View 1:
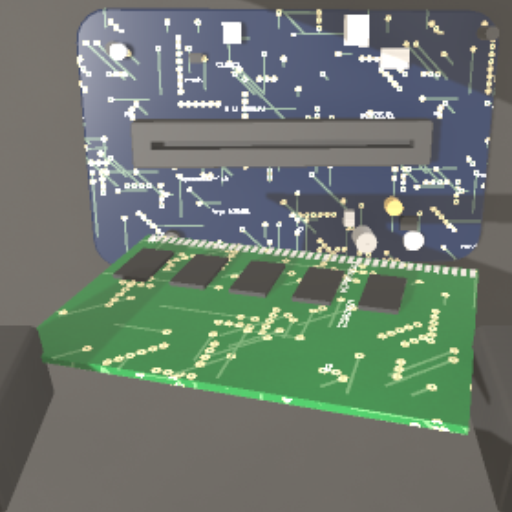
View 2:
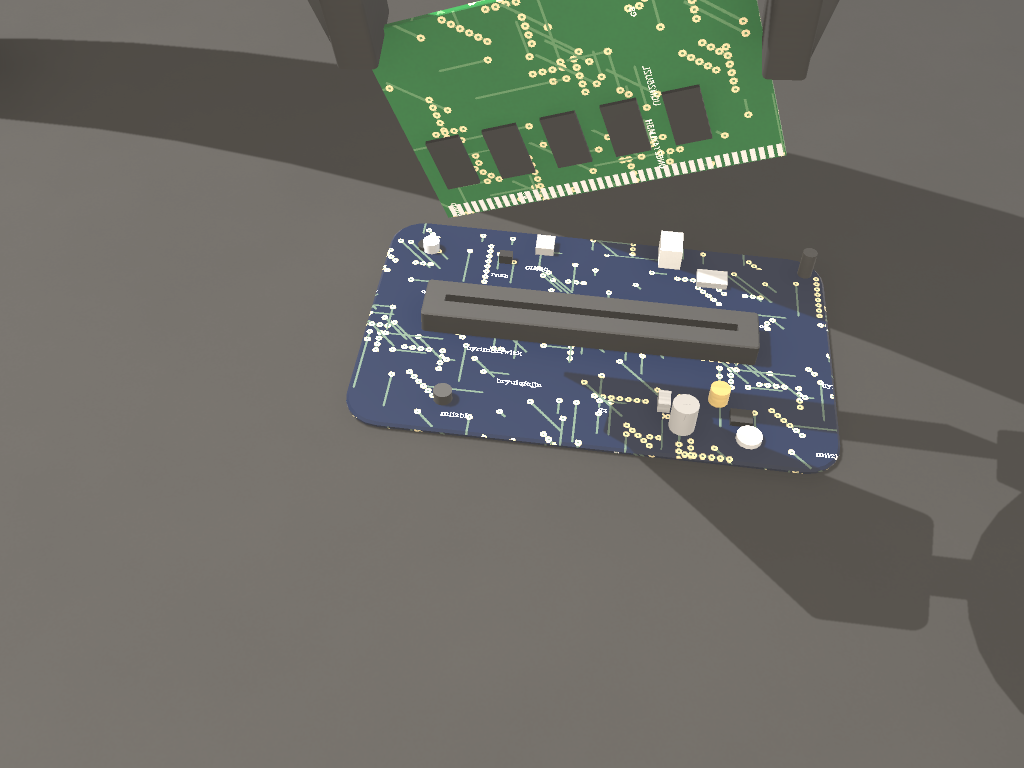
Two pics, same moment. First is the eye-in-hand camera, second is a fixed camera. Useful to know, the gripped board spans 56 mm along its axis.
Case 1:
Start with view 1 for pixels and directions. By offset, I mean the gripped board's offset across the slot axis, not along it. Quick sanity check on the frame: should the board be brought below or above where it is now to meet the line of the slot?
Above

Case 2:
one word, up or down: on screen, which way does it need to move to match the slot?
up

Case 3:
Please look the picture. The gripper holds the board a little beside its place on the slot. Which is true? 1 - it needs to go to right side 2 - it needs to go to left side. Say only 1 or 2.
2

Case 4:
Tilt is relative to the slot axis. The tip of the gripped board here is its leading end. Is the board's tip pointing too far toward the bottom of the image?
No

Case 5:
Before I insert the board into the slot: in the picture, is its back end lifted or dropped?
Dropped

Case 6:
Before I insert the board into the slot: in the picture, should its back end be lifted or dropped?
Lifted

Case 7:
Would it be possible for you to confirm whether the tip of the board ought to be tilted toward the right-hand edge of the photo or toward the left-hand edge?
It ought to be tilted toward the left-hand edge.
